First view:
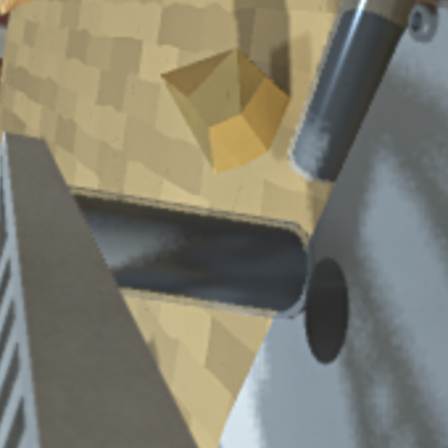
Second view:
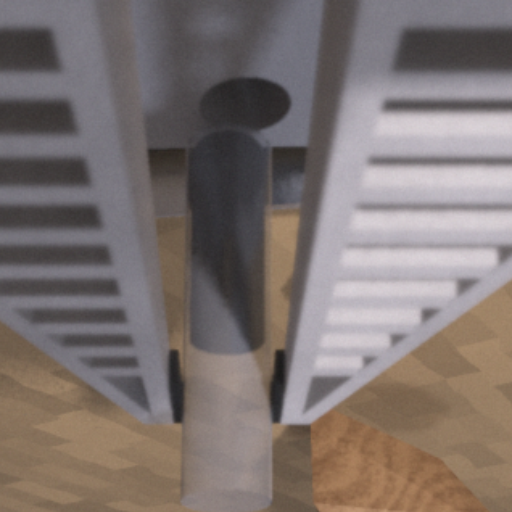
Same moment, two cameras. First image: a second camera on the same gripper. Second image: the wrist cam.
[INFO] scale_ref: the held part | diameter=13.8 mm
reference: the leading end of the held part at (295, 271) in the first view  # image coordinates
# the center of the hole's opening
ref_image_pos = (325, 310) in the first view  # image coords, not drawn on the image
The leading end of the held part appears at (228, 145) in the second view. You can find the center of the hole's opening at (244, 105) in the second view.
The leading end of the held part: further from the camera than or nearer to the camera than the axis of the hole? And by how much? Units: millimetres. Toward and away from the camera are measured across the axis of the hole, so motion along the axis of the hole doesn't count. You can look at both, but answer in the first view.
further, 1.2 mm
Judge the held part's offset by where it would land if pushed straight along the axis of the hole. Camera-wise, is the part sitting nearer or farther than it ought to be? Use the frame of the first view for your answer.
farther
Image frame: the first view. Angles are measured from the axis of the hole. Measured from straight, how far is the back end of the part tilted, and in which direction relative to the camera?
3°, toward the camera
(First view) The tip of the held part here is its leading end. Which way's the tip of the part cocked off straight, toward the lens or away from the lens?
Away
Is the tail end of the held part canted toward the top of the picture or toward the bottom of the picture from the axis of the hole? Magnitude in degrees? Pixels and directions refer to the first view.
up, 1 deg
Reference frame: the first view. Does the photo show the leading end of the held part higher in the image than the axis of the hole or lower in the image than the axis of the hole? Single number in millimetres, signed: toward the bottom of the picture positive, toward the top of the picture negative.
-4.8
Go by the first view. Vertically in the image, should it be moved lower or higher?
Lower
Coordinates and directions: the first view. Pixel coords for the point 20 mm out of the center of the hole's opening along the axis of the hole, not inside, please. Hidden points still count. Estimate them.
(189, 292)
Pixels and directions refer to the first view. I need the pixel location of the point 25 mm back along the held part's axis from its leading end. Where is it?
(128, 245)
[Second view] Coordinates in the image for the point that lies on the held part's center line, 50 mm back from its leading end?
(226, 441)
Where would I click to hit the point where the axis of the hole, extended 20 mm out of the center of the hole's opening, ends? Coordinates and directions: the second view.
(250, 222)
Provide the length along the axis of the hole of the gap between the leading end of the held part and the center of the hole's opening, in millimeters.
4.3 mm
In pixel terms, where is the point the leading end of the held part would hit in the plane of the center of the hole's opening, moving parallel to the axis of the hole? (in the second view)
(227, 121)
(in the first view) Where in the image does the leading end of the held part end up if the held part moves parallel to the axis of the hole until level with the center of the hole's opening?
(323, 275)
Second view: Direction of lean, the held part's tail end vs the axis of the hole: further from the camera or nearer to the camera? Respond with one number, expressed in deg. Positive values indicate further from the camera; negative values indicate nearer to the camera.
-1
